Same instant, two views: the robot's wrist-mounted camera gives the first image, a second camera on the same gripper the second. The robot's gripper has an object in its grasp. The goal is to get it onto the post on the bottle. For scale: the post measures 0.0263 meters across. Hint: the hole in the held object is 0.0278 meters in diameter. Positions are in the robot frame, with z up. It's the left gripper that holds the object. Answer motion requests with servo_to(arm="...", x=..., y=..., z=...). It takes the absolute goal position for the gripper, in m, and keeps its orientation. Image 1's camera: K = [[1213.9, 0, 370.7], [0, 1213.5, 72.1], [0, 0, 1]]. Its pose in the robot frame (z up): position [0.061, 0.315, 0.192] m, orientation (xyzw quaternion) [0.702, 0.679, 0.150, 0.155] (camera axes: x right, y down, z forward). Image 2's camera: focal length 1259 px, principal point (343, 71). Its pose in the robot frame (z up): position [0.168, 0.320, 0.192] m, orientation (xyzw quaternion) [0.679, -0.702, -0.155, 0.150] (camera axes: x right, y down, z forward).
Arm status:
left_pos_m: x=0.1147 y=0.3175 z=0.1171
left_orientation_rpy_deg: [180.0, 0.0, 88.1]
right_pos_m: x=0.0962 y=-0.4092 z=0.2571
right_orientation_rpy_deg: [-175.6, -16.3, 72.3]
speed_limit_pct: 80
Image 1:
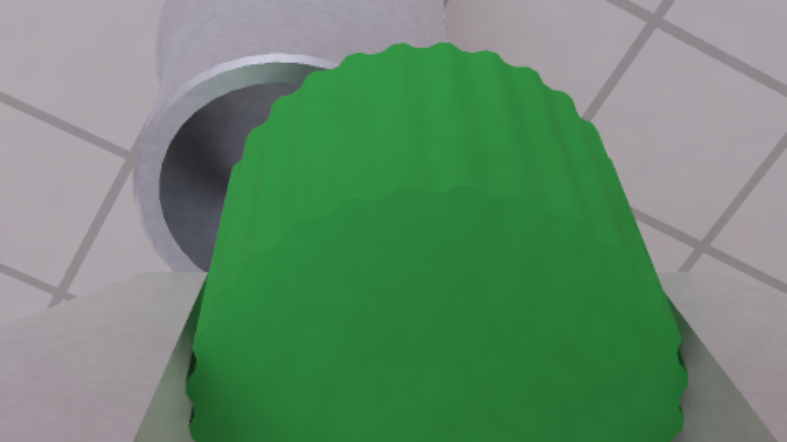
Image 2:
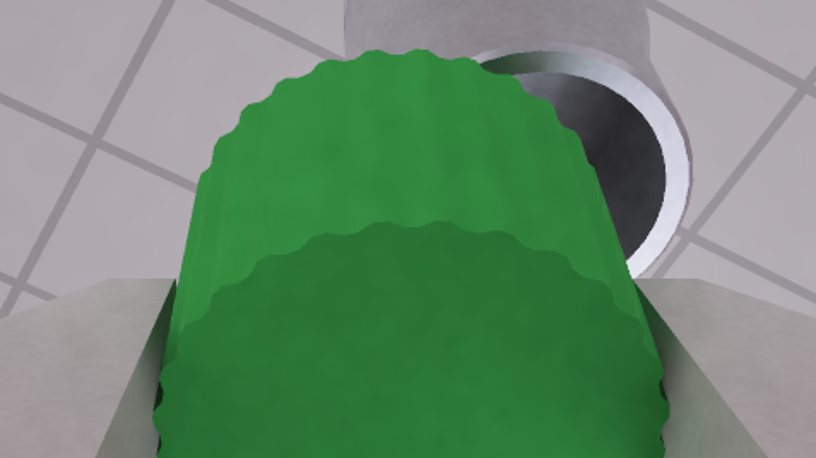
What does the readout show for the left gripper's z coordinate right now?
0.1171

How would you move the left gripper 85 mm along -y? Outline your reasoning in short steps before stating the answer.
Now at x=0.1147 y=0.3175 z=0.1171
Move by x=0.0000 y=-0.0850 z=0.0000
x: 0.1147 + 0.0000 = 0.1147
y: 0.3175 - 0.0850 = 0.2325
z: 0.1171 + 0.0000 = 0.1171
=> servo_to(arm="left", x=0.1147, y=0.2325, z=0.1171)
